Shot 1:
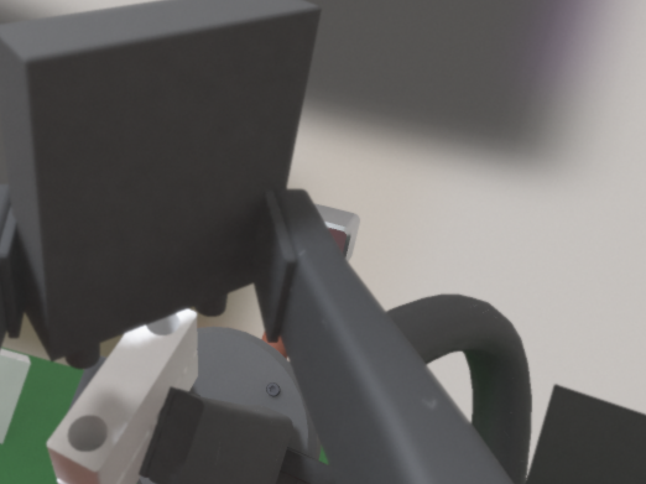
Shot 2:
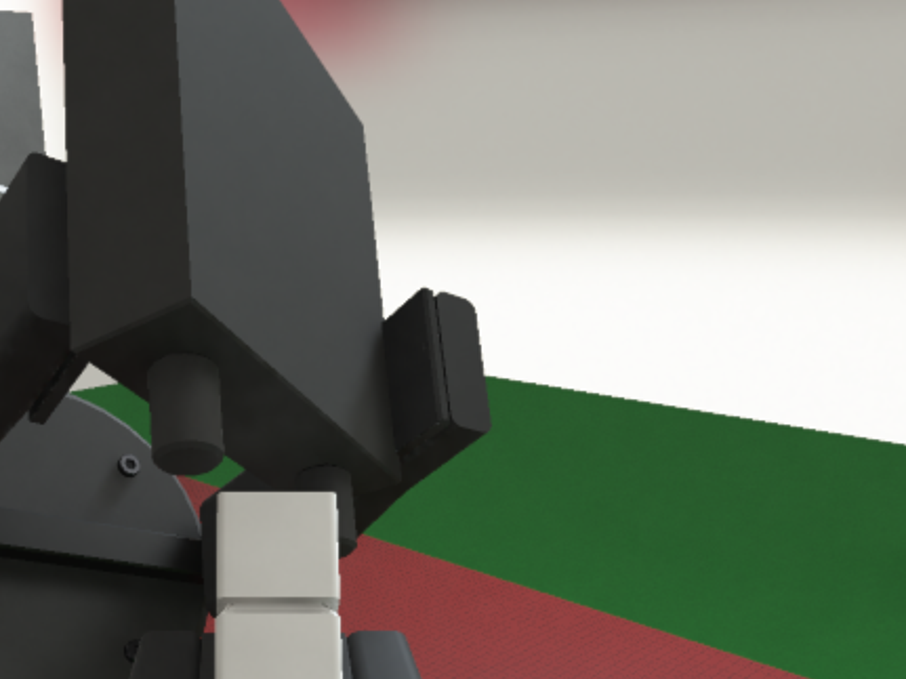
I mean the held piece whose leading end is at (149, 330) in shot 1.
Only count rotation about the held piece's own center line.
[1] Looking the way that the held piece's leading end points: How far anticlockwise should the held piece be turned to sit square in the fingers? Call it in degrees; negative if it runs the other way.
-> -29

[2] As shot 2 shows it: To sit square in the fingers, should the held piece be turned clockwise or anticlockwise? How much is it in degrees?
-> 29° anticlockwise
